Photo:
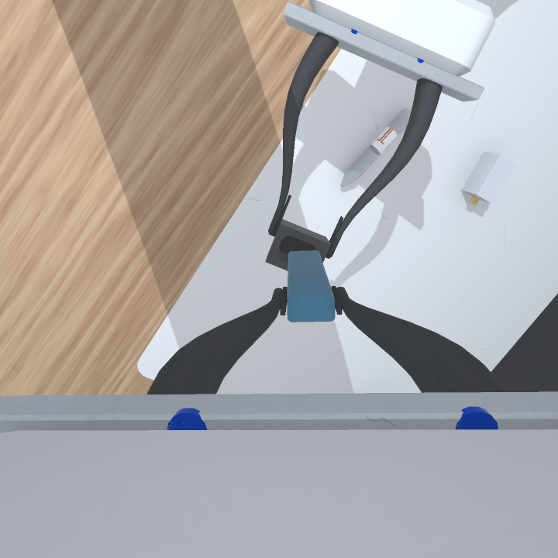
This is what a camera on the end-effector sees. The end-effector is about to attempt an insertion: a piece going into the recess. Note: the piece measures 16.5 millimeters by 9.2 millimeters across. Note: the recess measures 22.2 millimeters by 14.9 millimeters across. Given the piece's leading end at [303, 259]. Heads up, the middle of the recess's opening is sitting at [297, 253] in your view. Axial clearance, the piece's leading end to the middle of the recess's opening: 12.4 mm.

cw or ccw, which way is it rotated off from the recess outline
ccw
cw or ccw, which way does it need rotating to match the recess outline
cw
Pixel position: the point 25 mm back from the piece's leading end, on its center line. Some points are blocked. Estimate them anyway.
[305, 270]
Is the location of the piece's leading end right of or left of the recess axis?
right
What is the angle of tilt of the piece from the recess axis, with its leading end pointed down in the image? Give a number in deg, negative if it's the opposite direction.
-2
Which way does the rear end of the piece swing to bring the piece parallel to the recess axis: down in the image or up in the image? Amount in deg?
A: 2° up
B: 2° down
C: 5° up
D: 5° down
A
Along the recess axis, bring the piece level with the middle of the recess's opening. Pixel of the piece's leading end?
[303, 255]
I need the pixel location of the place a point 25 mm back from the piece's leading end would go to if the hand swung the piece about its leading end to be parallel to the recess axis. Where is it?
[305, 268]
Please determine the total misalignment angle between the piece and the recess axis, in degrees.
2
